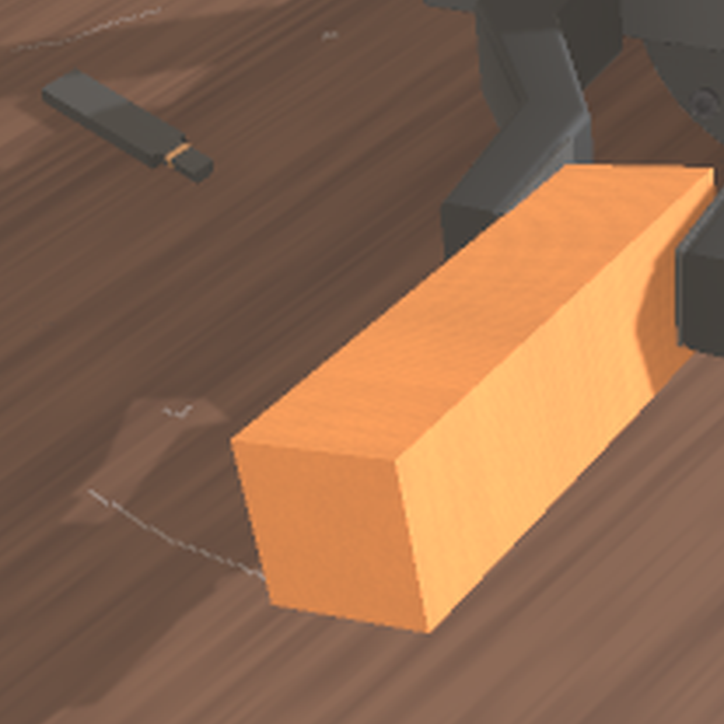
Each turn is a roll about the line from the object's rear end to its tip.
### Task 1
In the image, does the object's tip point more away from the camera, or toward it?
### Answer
toward
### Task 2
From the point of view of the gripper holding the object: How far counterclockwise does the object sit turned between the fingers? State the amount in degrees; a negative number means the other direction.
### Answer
-9
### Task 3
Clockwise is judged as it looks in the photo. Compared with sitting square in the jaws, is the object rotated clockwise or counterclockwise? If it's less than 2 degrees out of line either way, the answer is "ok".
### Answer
counterclockwise
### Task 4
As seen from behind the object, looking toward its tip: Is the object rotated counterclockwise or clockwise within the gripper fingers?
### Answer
clockwise
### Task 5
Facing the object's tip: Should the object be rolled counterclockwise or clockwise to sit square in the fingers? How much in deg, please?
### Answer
9 degrees clockwise
